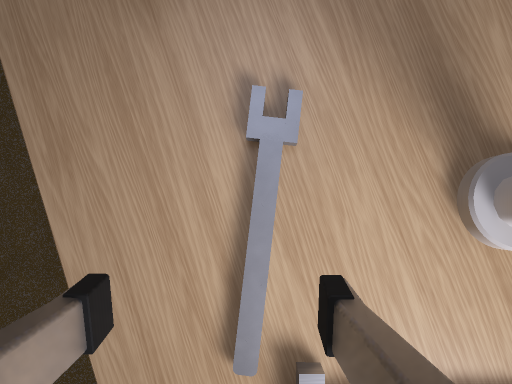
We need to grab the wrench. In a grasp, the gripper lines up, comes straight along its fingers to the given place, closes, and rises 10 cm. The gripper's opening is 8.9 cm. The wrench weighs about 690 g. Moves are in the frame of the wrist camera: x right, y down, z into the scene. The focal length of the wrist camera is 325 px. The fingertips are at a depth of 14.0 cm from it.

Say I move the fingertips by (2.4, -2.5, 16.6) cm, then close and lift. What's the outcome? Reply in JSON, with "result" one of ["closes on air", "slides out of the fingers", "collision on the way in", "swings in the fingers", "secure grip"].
{"result": "secure grip"}

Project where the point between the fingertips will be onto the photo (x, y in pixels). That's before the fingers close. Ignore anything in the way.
(262, 215)

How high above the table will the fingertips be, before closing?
0.8 cm
